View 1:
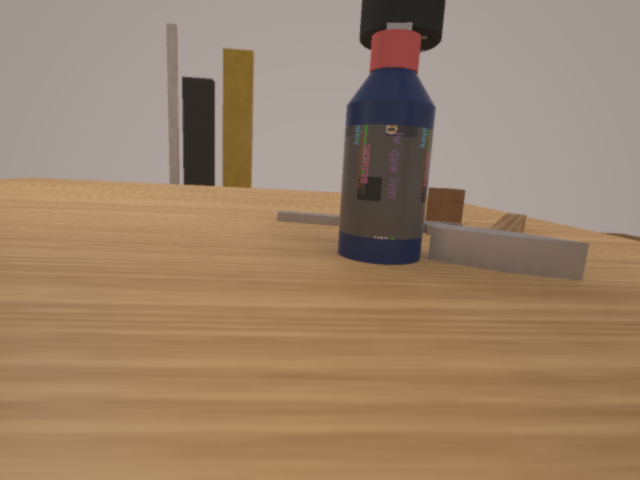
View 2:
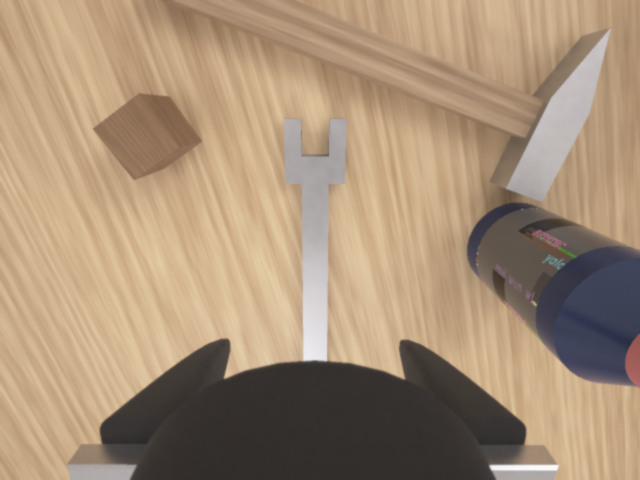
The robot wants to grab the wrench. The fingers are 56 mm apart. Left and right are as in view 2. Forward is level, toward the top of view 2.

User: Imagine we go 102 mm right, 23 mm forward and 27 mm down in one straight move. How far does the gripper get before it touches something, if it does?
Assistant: About 64 mm
